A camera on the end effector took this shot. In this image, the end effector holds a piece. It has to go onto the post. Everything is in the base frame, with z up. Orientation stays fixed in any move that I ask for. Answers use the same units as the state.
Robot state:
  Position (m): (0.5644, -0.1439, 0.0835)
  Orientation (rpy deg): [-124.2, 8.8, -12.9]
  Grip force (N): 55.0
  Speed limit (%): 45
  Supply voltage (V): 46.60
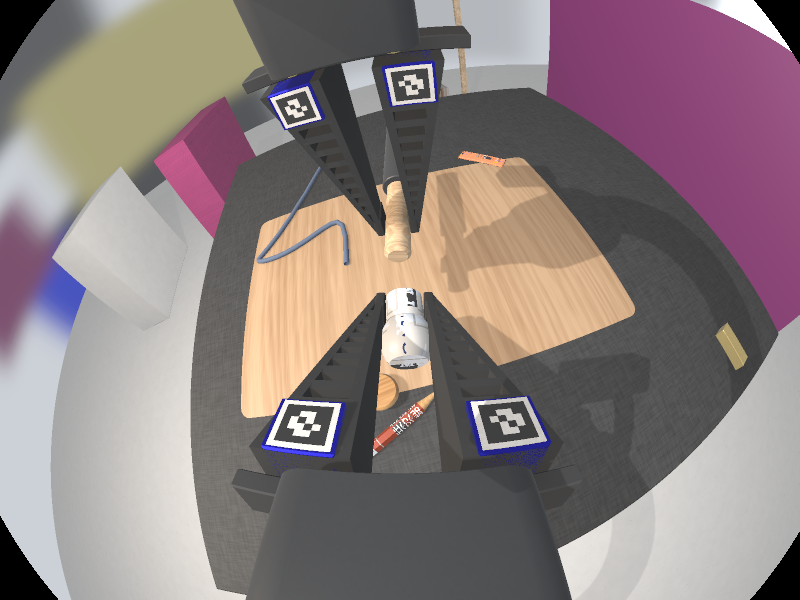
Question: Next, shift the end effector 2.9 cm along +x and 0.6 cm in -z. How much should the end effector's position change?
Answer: (0.0290, 0.0000, -0.0060)
